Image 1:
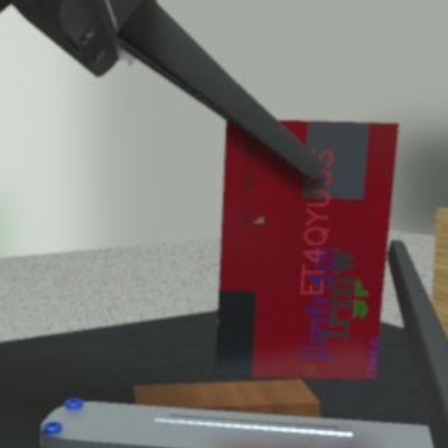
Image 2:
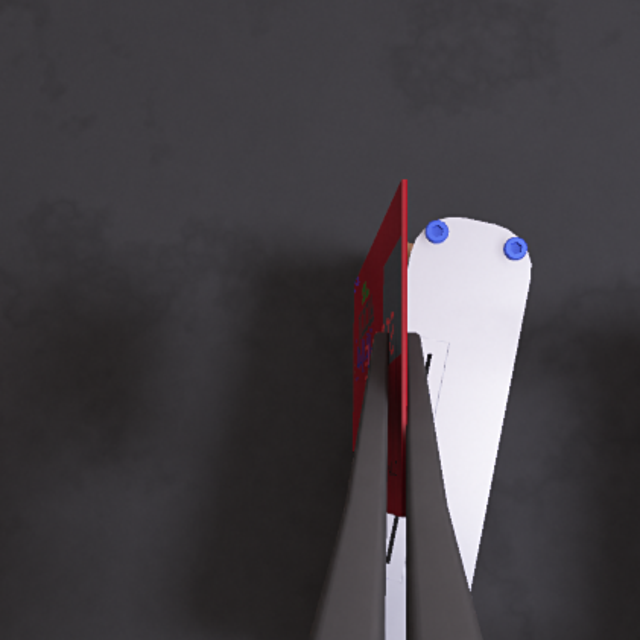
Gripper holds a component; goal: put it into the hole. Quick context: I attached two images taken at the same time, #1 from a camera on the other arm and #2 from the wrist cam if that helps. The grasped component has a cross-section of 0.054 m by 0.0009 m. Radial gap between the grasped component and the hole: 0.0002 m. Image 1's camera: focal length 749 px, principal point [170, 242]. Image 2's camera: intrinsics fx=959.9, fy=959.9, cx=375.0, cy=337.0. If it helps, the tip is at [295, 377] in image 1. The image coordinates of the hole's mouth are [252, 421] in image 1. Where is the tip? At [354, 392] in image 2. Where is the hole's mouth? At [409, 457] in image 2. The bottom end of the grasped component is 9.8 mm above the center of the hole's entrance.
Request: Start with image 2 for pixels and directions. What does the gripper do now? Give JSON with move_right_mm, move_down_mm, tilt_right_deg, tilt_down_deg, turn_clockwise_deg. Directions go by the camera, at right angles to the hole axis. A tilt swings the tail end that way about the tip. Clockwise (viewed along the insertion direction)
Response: {"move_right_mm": 14.0, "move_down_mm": 15.9, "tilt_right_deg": -4, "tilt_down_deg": 2, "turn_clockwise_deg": 11}
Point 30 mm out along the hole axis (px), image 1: [253, 330]
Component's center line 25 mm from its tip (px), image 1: [299, 306]
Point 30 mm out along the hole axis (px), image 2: [418, 457]
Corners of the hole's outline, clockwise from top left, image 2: [427, 357], [431, 358], [390, 559], [385, 558]
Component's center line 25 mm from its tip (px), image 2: [365, 382]
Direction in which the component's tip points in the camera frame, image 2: [-0.11, 0.15, 0.98]
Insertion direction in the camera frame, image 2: [-0.04, 0.12, 0.99]
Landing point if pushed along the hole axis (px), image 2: [354, 394]
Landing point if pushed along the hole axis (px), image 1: [294, 405]
